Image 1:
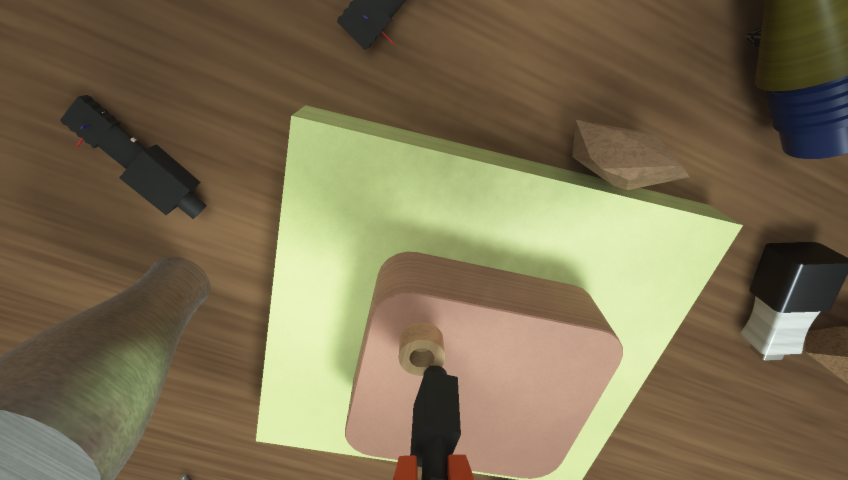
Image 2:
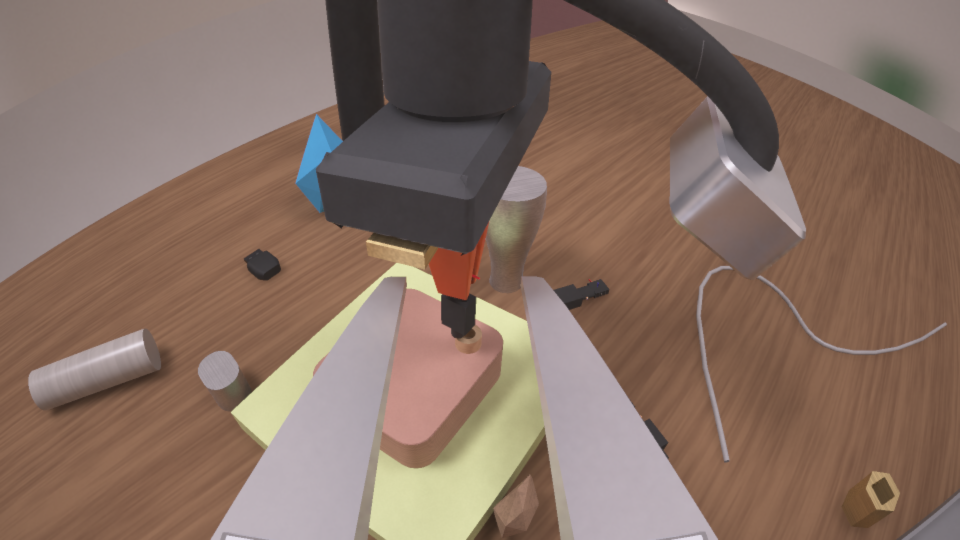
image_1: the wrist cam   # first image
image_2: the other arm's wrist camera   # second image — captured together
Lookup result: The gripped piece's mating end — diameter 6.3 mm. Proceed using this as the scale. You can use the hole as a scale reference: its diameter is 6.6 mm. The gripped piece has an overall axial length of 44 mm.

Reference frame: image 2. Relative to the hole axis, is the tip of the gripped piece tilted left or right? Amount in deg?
Left, 1°
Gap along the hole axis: 2.1 mm
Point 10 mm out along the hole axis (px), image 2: (468,318)

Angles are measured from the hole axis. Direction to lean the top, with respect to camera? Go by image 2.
Toward the camera.

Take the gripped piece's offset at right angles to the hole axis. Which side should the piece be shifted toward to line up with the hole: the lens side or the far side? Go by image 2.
the far side

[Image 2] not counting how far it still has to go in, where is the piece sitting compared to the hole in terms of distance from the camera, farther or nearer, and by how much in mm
nearer, 2.0 mm
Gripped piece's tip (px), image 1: (435,374)
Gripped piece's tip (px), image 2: (458,333)
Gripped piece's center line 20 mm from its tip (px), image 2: (458,301)
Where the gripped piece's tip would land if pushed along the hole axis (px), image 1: (434,368)
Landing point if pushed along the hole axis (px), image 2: (458,336)
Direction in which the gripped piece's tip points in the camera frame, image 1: [0.03, -0.45, 0.89]
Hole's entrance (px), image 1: (421,358)
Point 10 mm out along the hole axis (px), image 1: (422,386)
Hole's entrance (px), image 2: (468,333)
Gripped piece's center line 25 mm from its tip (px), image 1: (434,457)

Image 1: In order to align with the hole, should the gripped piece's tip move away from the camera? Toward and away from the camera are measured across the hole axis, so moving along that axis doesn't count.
No

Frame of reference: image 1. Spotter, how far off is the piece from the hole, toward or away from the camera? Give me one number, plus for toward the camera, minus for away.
-3.8 mm
